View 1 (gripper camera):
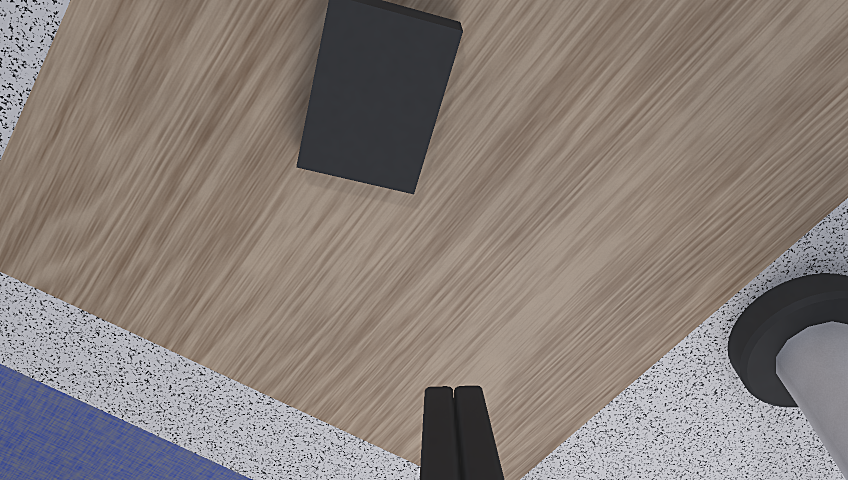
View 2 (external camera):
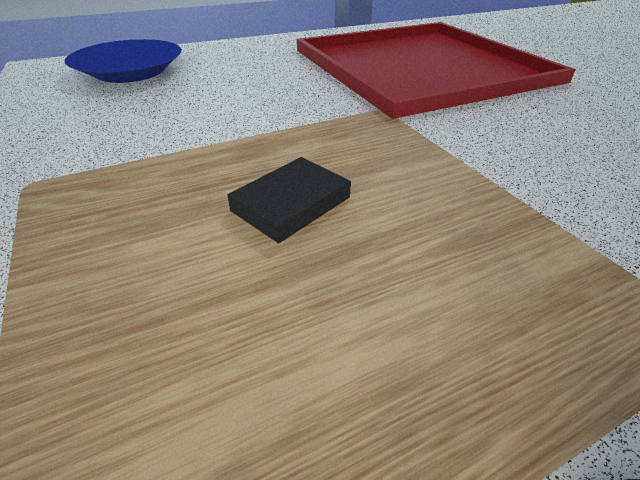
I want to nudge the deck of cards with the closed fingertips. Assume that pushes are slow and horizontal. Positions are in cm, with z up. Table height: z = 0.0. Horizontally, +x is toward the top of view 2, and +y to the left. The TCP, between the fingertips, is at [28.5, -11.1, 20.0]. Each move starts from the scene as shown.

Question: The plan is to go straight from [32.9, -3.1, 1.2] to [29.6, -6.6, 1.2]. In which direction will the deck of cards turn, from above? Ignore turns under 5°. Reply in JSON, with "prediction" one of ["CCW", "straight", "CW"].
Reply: {"prediction": "CCW"}

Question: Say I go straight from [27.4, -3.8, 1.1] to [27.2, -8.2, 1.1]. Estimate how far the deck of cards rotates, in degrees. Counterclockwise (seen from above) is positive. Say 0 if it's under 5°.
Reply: 20

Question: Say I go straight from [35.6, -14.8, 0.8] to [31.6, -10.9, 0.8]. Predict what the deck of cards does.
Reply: It slides along with almost no turn.
